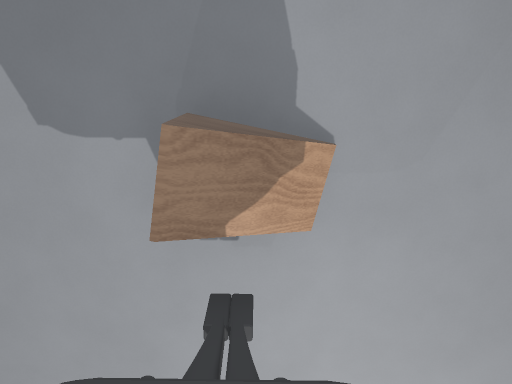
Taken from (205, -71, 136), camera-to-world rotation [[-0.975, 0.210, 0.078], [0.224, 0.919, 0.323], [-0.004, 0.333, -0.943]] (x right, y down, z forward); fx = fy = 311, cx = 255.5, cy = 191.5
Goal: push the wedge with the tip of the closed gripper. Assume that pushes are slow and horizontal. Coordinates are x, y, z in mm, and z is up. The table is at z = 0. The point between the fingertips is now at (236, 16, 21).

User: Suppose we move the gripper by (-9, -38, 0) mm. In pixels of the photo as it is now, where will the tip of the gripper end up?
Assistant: (230, 220)

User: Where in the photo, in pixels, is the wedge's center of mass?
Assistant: (230, 178)

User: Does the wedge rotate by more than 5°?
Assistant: No.

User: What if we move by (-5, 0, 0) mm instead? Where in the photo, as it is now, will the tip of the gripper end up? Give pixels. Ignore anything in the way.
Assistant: (243, 298)

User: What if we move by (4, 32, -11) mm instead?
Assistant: (241, 338)
